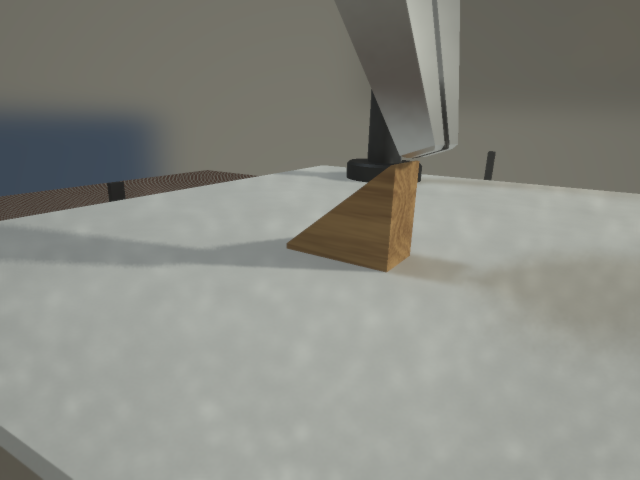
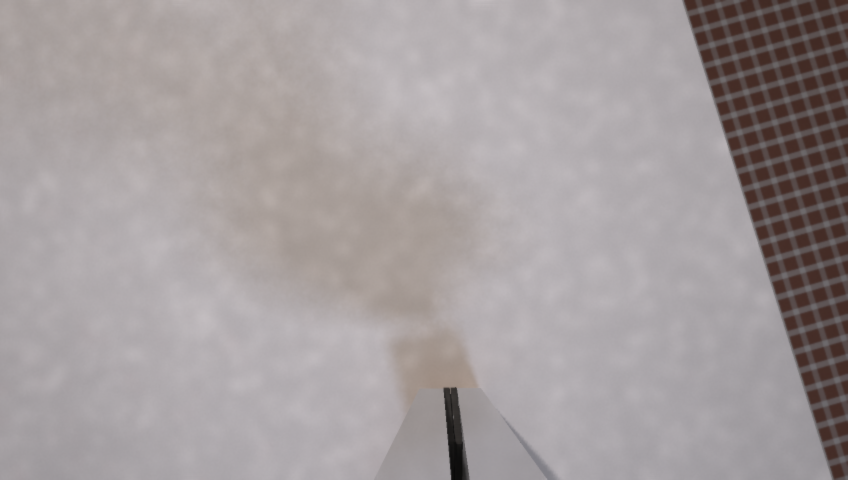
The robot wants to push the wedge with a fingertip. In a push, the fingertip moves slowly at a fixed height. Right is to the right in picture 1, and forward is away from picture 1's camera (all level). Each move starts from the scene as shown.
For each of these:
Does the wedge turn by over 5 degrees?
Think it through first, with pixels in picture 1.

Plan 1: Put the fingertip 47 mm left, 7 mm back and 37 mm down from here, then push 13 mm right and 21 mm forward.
Center of mass: (363, 223)
Path: (319, 236) to (346, 225)
Looking along the push, its line passes 6 mm left of the center of mass.
Pushing on the left turns it clockwise.
Answer: Yes.

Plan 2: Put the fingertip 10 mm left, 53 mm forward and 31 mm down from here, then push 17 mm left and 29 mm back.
Center of mass: (363, 223)
Path: (383, 198) to (358, 208)
Looking along the push, its line passes 6 mm right of the center of mass.
Pushing on the right turns it counterclockwise.
Answer: Yes.
